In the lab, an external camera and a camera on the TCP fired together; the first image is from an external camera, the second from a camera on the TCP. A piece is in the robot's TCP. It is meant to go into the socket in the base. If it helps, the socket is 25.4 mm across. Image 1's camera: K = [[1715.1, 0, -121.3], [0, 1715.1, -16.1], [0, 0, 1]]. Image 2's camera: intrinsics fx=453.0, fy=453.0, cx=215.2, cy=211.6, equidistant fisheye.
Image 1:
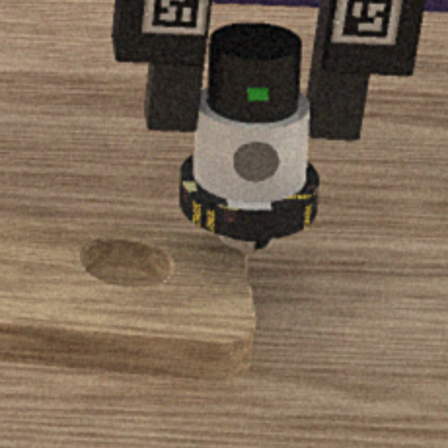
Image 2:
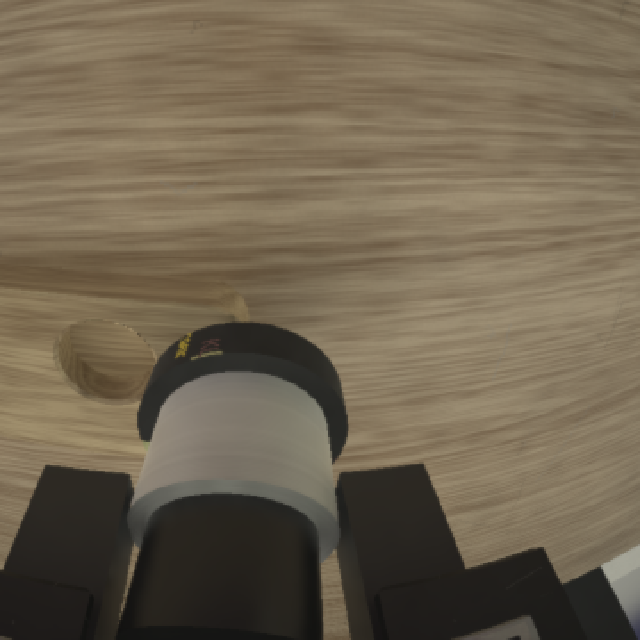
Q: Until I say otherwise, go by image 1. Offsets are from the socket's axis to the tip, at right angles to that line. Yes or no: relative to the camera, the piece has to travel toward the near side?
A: Yes

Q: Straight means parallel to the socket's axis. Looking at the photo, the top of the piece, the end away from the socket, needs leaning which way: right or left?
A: right

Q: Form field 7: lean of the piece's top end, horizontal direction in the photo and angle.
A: Left, 4°

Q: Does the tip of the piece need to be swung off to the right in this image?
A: No.

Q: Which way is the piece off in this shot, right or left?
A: It's off to the right.

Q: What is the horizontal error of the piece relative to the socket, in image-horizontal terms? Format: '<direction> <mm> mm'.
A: right 33.1 mm
